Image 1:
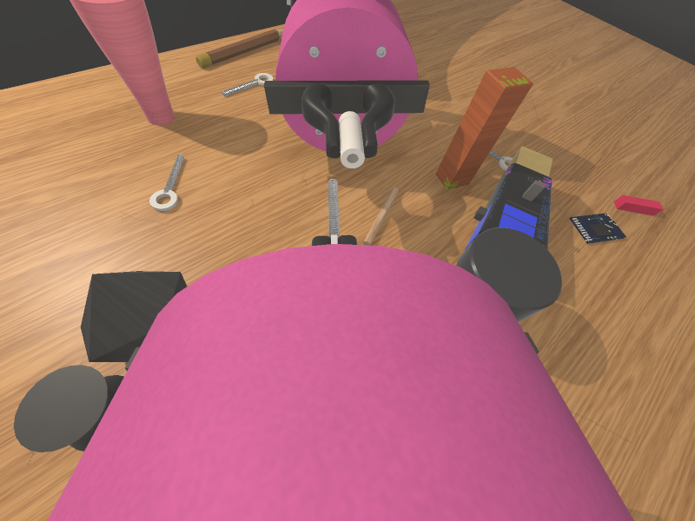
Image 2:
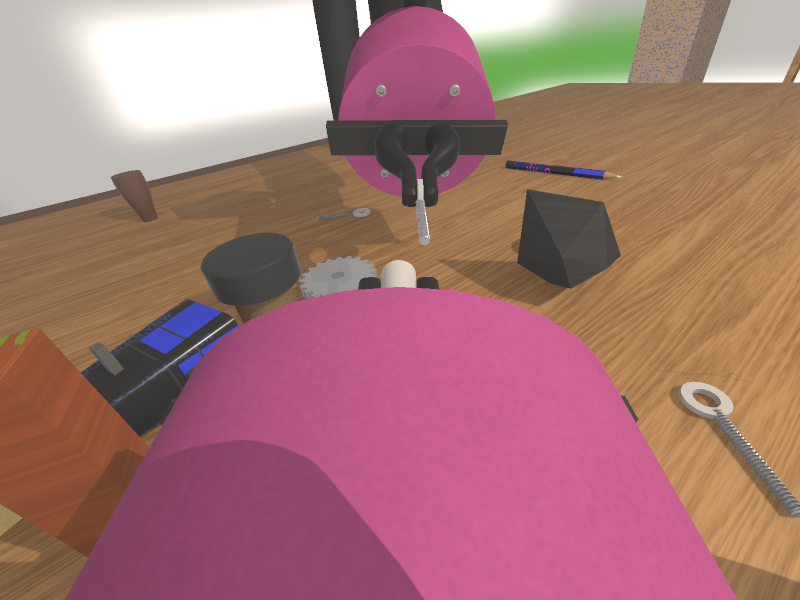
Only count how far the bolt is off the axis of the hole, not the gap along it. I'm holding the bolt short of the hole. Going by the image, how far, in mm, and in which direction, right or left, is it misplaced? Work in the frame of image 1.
9.3 mm, left
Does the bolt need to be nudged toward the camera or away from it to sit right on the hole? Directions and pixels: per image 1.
Away from it
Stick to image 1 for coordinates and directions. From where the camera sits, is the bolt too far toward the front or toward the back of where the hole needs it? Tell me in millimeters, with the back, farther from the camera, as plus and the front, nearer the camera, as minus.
-2.4 mm
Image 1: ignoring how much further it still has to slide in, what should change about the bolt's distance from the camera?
make it farther
